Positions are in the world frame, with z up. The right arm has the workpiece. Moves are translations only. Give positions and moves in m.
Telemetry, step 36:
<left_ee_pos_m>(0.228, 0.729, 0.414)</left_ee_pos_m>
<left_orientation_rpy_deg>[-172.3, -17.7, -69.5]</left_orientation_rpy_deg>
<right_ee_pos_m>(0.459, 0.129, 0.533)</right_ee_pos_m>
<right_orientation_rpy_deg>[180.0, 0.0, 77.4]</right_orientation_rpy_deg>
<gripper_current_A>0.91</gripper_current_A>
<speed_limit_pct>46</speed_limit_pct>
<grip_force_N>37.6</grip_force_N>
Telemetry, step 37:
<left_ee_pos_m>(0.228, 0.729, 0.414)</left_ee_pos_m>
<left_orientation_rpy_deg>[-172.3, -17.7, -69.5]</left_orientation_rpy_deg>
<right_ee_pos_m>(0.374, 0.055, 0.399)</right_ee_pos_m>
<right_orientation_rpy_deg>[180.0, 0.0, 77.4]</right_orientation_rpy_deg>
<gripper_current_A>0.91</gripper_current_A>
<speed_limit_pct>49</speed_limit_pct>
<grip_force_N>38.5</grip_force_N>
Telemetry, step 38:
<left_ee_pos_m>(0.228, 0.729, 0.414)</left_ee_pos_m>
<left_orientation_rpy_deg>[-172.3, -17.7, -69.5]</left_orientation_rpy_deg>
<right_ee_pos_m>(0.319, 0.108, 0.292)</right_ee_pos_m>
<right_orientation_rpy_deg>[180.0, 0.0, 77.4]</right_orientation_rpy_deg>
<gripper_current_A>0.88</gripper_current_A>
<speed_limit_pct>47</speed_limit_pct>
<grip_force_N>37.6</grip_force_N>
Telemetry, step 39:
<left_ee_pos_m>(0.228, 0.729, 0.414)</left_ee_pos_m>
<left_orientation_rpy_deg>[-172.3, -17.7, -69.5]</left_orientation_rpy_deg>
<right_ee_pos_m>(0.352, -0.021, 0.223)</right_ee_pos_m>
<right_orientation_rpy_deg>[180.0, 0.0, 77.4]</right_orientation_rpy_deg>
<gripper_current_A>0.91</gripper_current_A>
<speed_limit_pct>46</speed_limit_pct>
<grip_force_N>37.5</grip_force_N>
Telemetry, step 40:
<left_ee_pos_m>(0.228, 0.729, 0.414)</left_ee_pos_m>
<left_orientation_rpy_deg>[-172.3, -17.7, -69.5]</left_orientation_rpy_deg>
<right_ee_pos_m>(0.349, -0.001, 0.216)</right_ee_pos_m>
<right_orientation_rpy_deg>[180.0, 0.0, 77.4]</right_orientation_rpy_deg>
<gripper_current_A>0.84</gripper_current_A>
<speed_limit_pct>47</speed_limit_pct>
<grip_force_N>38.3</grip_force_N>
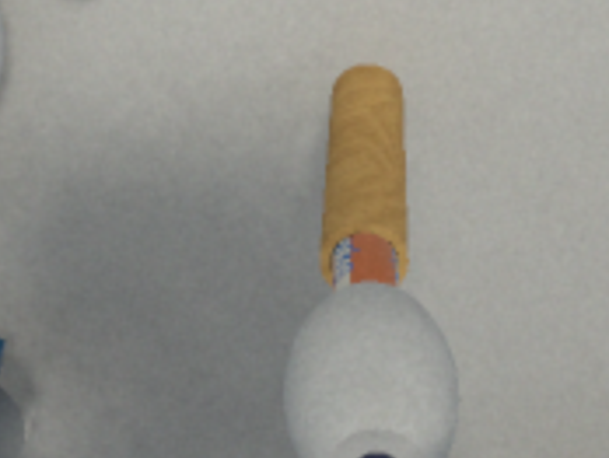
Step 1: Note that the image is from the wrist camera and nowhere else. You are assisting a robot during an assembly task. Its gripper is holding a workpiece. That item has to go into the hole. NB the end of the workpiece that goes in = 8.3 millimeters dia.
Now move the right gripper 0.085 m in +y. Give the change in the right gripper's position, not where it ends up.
(0.000, 0.085, 0.000)
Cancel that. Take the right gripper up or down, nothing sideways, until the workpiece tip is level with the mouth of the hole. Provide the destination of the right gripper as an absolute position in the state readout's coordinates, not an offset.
(0.349, -0.001, 0.204)
